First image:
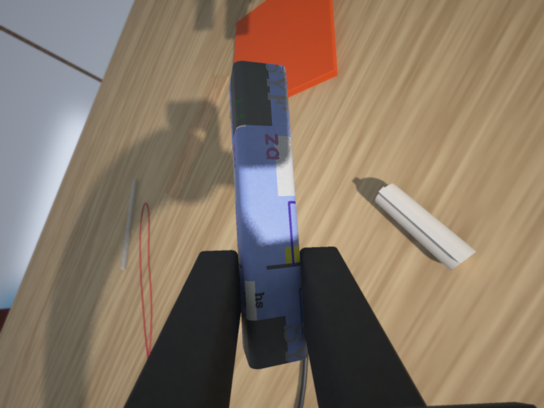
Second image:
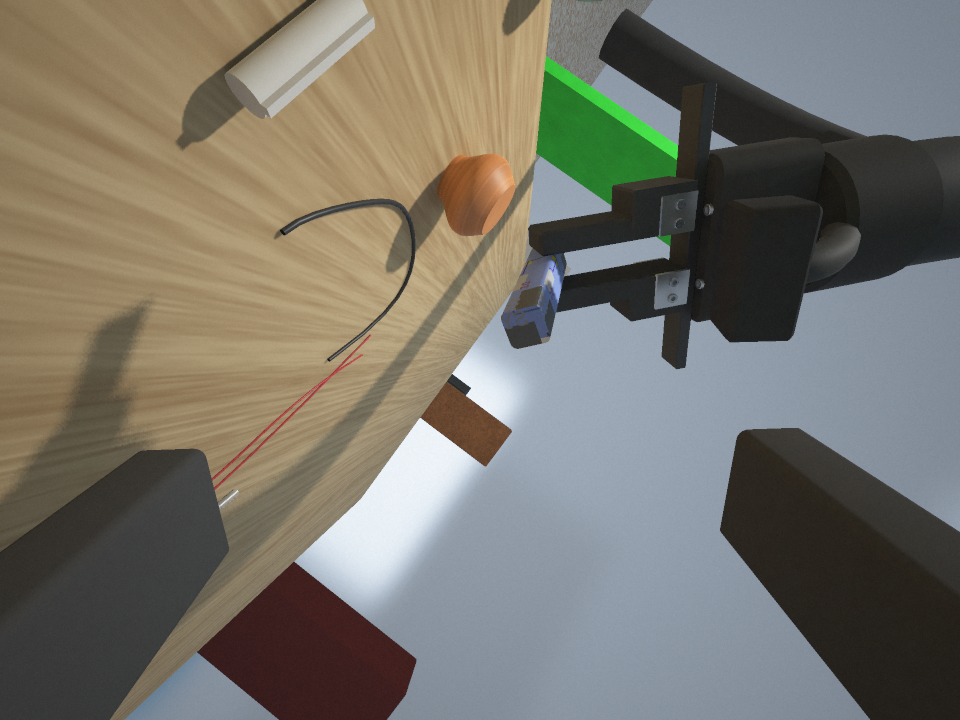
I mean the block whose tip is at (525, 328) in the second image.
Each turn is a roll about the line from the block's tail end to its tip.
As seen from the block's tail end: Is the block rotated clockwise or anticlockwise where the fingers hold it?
clockwise

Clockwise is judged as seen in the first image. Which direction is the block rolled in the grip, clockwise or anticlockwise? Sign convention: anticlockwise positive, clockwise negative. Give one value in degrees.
-14
